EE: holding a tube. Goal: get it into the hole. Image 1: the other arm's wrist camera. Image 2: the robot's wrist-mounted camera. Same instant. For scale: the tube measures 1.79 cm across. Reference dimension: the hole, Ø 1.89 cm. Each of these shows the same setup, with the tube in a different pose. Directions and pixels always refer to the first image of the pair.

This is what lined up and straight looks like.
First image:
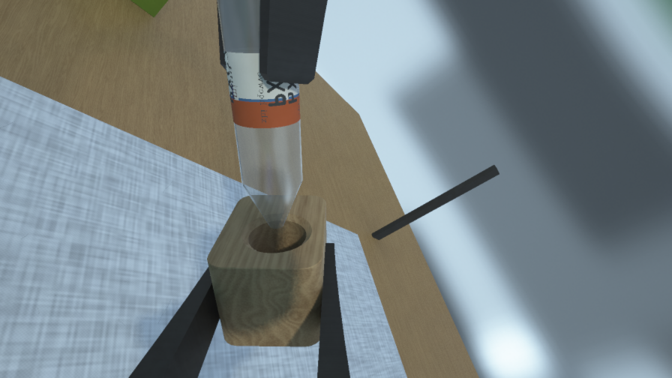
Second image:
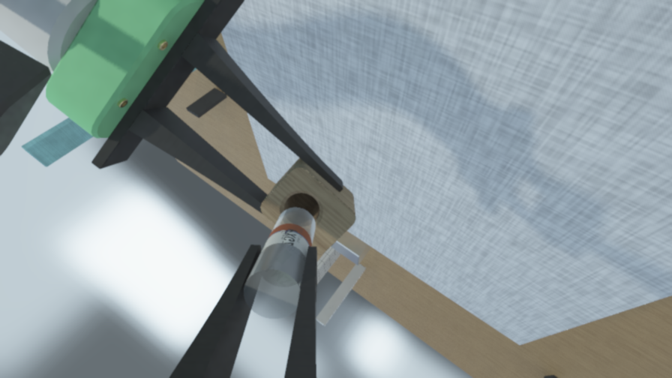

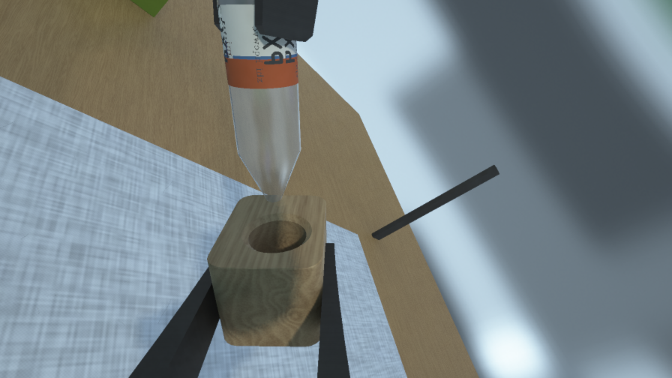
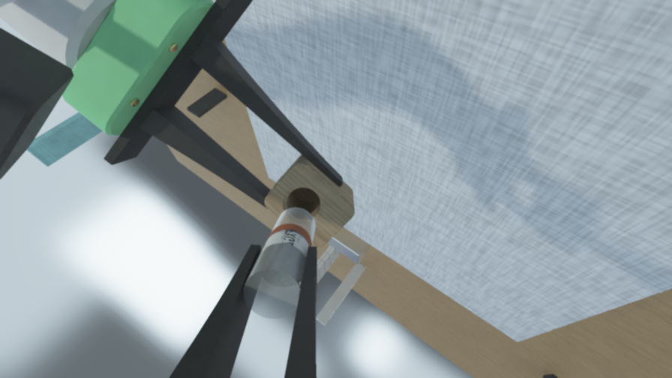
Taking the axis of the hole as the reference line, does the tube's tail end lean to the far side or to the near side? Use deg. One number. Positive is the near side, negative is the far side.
0

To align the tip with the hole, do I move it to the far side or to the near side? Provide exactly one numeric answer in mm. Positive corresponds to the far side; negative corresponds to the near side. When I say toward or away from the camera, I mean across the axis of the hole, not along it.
-0.2

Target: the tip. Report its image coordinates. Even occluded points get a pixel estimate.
(274, 198)

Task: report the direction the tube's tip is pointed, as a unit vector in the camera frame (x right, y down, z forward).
[-0.01, 0.89, 0.46]

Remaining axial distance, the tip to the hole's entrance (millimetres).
12.1 mm
